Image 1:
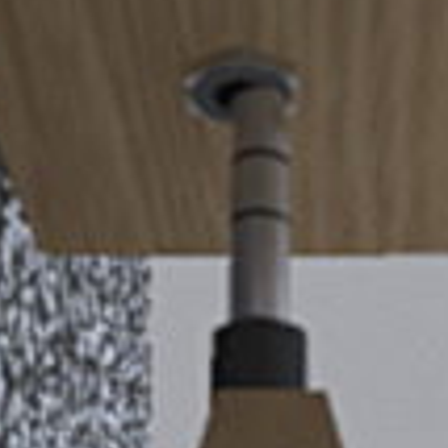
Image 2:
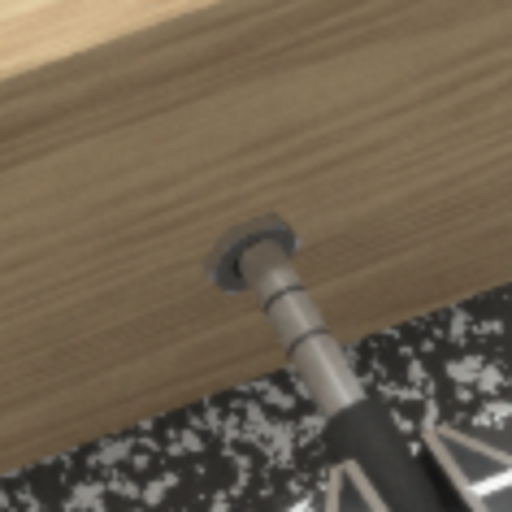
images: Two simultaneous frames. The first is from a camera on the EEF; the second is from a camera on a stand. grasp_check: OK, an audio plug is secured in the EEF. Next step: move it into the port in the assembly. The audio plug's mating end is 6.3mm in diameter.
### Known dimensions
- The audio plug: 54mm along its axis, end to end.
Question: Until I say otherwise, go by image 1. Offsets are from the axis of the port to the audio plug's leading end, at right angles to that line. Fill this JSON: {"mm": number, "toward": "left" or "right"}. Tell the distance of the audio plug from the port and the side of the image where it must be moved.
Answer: {"mm": 2.2, "toward": "left"}
